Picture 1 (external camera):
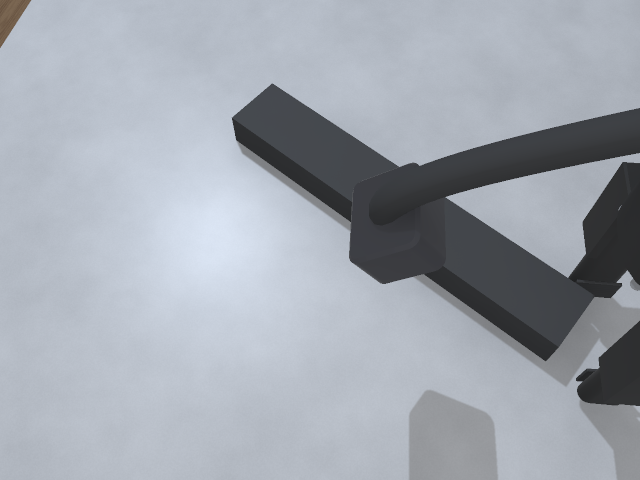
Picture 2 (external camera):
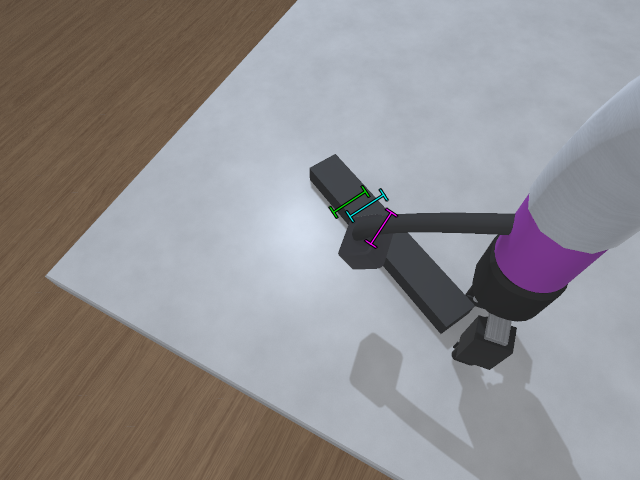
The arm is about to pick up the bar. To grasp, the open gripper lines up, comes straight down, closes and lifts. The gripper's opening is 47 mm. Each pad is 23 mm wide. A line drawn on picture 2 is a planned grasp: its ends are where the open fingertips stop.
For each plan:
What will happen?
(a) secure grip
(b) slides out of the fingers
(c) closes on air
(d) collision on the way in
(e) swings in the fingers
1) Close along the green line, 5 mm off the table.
a
